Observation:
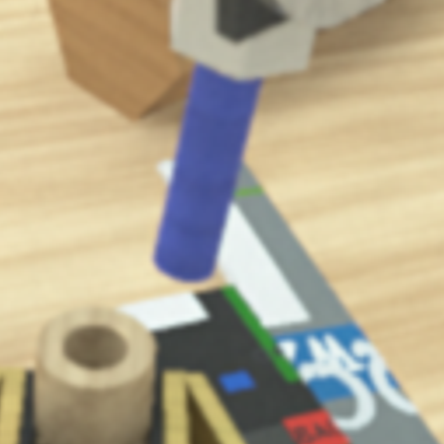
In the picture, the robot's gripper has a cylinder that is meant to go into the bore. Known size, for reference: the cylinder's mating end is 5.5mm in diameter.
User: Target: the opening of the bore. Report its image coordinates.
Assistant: [95, 345]
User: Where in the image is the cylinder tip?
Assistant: [184, 262]
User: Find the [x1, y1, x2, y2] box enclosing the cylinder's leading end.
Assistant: [152, 242, 215, 283]
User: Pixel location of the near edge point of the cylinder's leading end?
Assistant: [183, 282]
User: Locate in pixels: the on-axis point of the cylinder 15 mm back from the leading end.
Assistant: [219, 114]
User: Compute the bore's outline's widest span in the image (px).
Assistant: 67
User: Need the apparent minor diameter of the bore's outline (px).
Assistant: 46
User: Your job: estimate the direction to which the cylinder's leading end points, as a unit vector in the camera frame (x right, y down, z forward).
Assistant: [-0.18, 0.86, 0.48]
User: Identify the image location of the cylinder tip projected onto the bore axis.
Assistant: [99, 249]
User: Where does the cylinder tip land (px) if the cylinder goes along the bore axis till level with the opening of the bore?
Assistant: [176, 358]
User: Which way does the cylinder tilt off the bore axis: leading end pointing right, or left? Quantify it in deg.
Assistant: 7 deg left
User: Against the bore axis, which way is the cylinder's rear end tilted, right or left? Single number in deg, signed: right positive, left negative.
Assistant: 7
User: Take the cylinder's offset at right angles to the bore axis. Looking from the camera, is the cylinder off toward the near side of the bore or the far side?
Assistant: Near side
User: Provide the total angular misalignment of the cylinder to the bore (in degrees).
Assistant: 8
